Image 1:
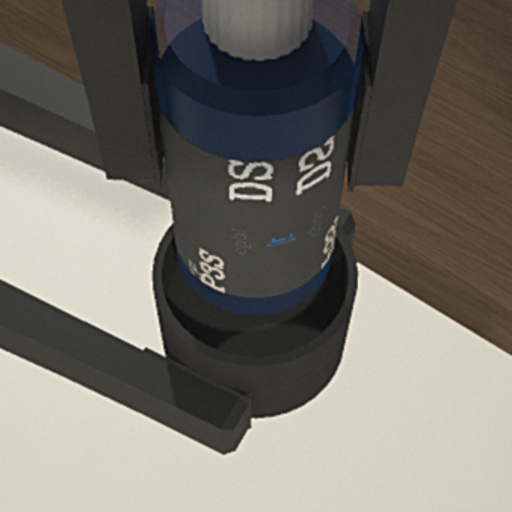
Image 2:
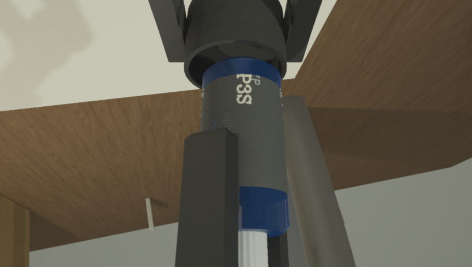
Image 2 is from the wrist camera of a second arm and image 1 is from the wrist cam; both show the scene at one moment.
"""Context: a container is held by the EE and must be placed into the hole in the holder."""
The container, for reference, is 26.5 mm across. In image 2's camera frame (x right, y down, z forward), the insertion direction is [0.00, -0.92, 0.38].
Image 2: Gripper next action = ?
It's lined up and straight, so slide it straight in.
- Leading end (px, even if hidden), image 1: (254, 253)
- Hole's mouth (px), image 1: (255, 272)
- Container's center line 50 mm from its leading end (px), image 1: (257, 35)
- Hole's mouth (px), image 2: (235, 72)
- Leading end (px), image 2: (241, 75)
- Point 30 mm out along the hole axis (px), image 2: (235, 152)
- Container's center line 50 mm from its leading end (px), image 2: (243, 224)
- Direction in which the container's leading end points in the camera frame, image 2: [0.00, -0.92, 0.39]
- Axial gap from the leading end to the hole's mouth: 2.4 mm
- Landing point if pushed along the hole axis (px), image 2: (241, 69)
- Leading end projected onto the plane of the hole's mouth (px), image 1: (254, 260)
